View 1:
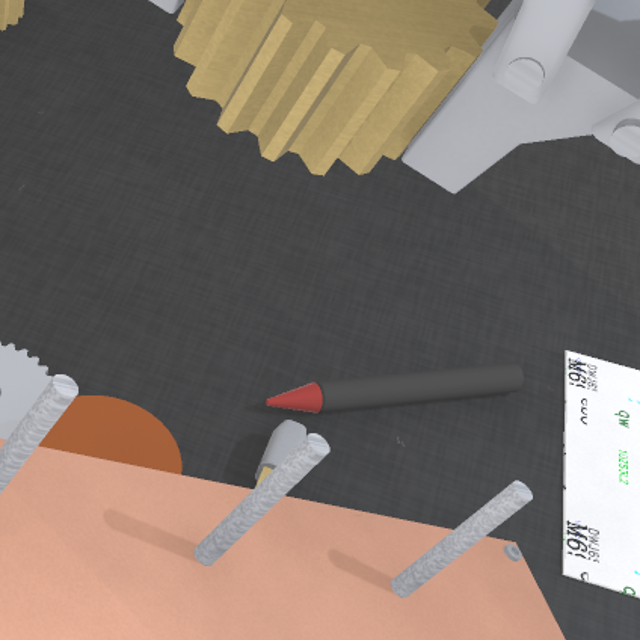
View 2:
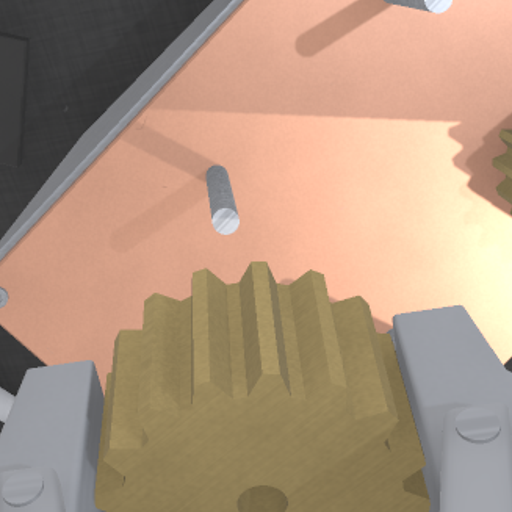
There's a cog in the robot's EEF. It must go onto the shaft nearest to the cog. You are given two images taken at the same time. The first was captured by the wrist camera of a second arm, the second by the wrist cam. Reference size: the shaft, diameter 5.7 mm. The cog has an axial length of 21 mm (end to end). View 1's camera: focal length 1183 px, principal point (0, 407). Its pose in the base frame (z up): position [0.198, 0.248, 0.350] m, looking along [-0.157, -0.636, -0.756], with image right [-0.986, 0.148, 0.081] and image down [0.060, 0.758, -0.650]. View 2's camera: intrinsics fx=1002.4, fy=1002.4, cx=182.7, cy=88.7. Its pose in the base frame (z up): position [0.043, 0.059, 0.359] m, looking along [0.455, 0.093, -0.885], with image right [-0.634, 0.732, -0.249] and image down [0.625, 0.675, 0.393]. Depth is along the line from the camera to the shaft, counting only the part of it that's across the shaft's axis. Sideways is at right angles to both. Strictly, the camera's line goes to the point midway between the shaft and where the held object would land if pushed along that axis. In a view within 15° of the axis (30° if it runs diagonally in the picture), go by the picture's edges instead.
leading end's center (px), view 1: (297, 72)
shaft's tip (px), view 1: (65, 385)
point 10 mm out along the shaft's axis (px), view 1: (91, 350)
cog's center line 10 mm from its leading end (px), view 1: (329, 22)
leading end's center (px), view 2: (252, 380)
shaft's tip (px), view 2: (225, 221)
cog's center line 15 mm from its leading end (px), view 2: (259, 467)
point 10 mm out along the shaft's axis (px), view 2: (228, 234)
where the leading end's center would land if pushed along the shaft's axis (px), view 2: (224, 232)
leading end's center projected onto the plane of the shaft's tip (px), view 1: (58, 389)

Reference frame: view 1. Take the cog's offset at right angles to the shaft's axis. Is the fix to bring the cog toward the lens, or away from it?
Away from the lens, 2 mm.

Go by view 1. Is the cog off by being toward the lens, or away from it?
Toward the lens, 2 mm.

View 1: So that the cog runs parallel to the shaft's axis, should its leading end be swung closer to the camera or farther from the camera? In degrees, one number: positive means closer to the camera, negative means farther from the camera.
+18.1

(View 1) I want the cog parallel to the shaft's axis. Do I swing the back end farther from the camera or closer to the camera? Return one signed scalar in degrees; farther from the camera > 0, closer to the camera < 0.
+18.1

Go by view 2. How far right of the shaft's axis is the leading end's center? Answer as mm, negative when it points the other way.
-1

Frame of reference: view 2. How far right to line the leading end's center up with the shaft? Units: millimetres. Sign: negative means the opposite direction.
+1
